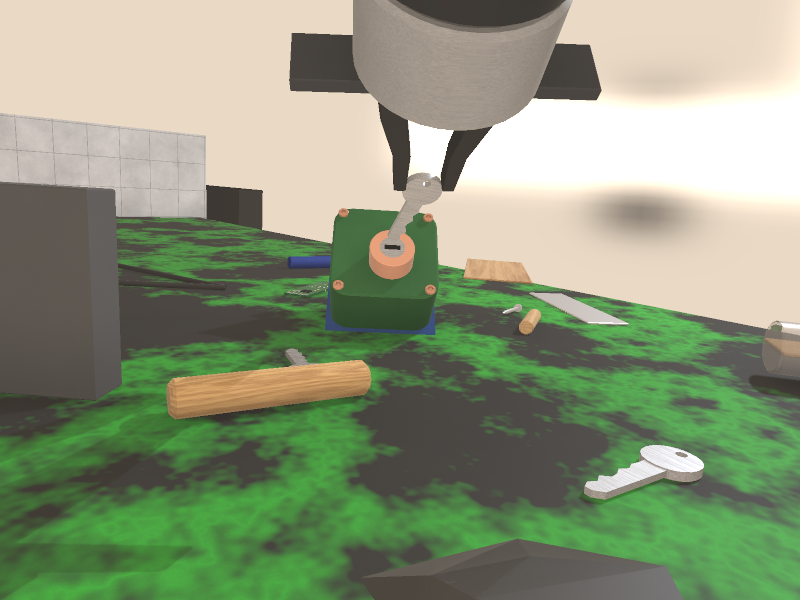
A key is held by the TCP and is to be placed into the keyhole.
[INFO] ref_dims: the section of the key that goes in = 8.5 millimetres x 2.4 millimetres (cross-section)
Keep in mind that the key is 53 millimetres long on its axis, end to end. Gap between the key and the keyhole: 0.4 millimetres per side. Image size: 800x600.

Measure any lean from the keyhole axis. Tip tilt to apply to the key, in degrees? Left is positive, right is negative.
-15°

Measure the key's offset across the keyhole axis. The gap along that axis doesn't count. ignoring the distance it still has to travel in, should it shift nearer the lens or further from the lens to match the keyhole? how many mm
further from the lens, 1.4 mm

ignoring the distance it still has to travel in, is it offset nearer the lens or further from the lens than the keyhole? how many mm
nearer the lens, 1.4 mm
